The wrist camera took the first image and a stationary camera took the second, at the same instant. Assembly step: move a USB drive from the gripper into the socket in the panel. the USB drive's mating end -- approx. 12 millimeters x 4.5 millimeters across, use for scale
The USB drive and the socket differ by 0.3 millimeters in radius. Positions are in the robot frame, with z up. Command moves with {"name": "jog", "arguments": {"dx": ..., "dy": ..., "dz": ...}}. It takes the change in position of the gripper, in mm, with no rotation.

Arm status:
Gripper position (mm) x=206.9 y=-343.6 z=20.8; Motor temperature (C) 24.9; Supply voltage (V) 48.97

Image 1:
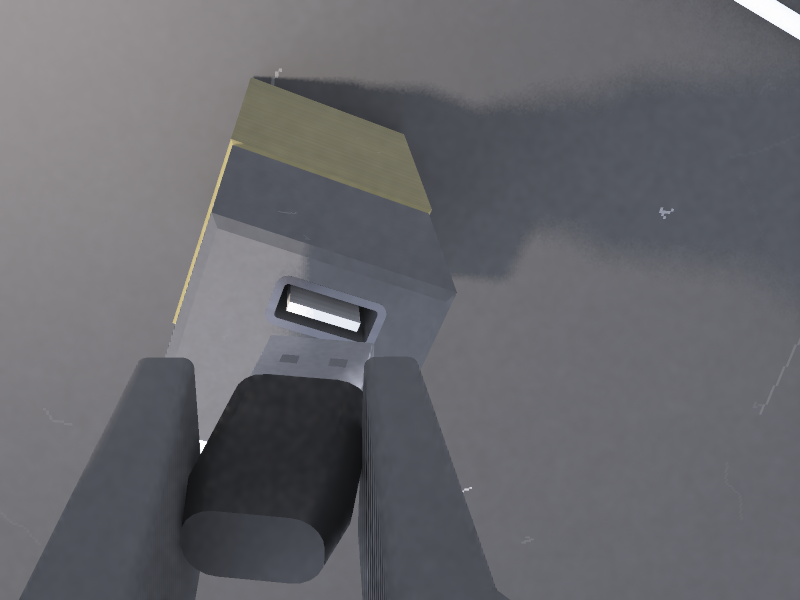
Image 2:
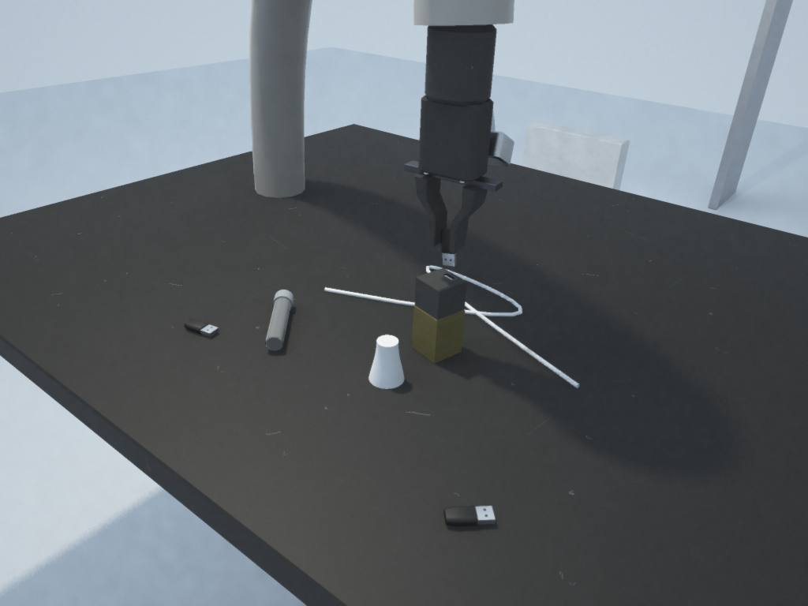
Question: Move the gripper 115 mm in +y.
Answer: {"name": "jog", "arguments": {"dx": 0.0, "dy": 115.0, "dz": 0.0}}
